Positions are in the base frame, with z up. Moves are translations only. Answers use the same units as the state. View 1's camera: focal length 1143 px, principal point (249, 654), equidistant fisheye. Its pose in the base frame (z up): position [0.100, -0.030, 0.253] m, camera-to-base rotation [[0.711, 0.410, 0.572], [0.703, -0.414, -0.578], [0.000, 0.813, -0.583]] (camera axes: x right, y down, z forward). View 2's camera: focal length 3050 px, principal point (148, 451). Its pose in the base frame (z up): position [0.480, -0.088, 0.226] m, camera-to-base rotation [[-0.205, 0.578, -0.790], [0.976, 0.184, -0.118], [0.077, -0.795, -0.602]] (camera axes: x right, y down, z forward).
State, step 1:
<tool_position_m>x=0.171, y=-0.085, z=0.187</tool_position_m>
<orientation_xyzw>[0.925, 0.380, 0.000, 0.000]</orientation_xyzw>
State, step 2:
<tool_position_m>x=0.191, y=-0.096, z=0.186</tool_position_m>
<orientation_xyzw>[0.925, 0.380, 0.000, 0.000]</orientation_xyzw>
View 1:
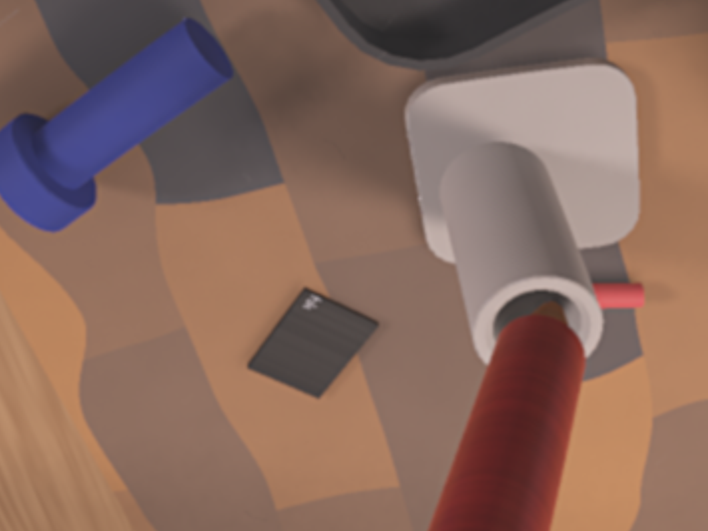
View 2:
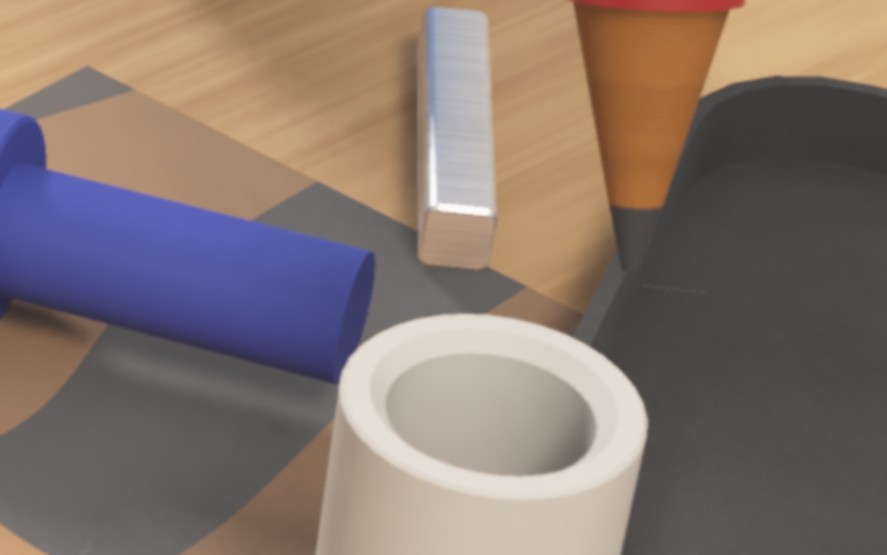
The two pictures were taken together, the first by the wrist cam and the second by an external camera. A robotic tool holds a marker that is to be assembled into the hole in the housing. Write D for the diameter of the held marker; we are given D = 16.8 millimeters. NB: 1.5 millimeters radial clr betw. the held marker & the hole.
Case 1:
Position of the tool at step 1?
x=0.171, y=-0.085, z=0.187

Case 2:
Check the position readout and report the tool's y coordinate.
-0.096 m
